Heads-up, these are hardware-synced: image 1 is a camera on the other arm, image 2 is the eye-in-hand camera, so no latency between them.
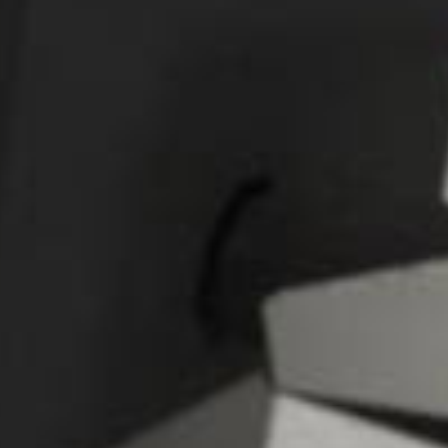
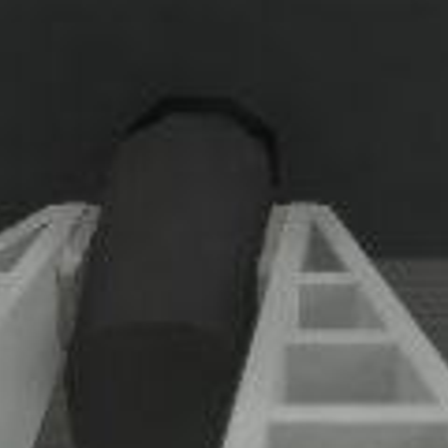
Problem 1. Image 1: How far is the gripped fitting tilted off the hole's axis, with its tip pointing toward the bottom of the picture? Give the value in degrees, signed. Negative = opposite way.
0
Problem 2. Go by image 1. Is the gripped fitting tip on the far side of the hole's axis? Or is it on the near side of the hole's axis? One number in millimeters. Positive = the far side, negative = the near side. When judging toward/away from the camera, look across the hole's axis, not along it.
0
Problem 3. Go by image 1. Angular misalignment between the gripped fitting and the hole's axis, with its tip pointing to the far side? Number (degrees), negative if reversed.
0
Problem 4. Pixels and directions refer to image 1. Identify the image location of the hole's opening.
[239, 260]
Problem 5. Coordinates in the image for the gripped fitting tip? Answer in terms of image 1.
[249, 263]
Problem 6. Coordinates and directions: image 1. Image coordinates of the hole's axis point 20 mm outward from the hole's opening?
[425, 318]
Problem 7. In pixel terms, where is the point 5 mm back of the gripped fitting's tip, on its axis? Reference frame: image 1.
[294, 277]
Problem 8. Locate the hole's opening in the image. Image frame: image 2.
[201, 158]
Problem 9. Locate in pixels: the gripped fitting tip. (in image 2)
[200, 164]
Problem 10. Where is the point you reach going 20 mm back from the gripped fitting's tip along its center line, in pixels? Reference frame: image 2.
[178, 295]
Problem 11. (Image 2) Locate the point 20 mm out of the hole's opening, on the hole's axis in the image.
[180, 288]
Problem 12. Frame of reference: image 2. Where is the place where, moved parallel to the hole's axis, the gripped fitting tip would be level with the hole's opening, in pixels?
[201, 158]
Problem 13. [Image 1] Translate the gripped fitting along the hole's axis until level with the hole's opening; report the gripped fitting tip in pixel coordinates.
[239, 260]
